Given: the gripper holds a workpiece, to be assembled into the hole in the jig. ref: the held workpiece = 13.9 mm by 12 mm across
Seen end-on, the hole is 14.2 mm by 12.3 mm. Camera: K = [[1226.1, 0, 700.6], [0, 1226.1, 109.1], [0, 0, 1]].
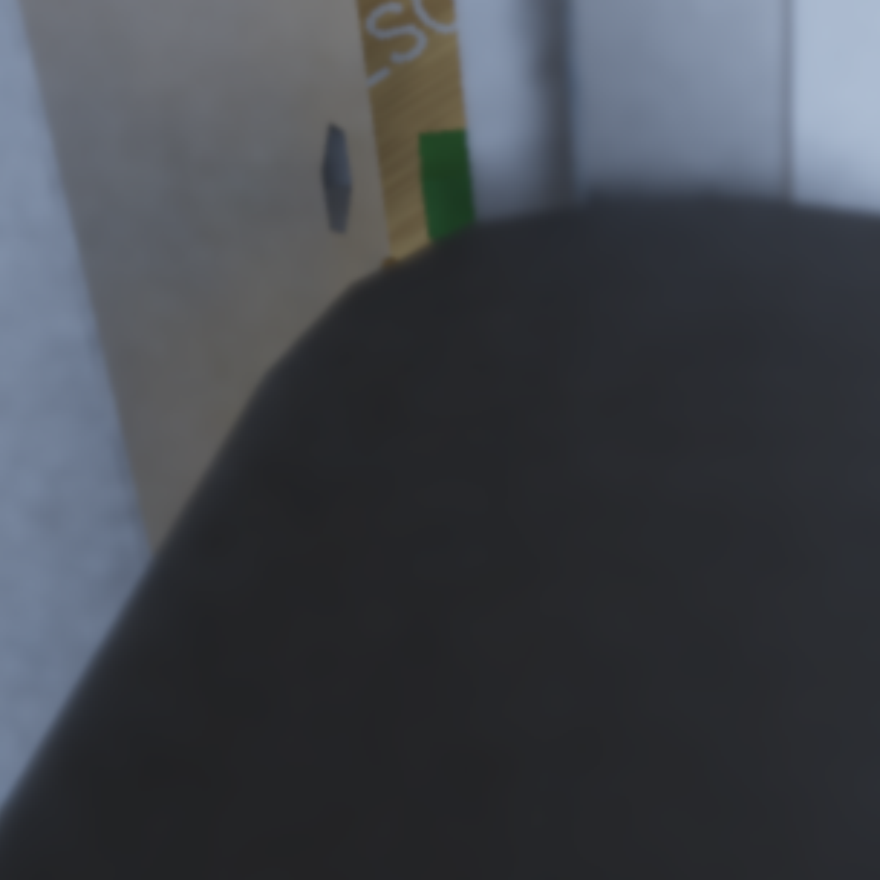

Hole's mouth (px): [337, 179]
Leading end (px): [425, 188]
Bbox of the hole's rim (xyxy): [321, 122, 351, 234]
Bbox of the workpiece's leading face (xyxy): [418, 134, 432, 241]
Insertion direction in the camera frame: [-1.00, 0.05, -0.04]
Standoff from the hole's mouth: 0.96 cm
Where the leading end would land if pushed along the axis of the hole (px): [341, 192]

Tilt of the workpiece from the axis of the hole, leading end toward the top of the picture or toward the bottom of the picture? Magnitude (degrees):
Down, 3 deg

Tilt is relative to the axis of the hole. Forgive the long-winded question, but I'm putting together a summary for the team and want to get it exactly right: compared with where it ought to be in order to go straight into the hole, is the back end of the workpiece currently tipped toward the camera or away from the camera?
Away

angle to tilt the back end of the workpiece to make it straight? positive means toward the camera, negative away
+6°

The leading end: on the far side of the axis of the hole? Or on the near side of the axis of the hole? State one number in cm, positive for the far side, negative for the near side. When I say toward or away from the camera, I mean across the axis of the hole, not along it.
0.17

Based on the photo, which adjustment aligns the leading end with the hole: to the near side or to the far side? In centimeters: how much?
Near side, 0.17 cm
